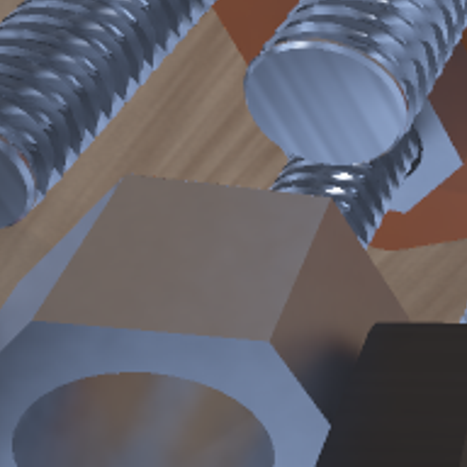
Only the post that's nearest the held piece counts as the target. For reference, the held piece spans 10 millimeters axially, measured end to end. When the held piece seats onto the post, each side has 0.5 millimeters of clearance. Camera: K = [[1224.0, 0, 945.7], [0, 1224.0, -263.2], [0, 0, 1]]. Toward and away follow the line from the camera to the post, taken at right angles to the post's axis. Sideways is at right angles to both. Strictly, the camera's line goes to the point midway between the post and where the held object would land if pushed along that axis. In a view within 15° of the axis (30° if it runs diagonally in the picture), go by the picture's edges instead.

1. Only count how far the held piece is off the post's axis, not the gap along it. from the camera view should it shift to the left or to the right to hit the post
to the left
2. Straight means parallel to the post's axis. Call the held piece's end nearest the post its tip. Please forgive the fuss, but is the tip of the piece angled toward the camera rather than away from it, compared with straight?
No
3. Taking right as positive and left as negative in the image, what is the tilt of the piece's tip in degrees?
-6°
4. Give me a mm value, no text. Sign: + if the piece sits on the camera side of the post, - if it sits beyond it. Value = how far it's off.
-1.9
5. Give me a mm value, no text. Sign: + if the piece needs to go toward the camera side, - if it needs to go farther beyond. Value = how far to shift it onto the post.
1.9
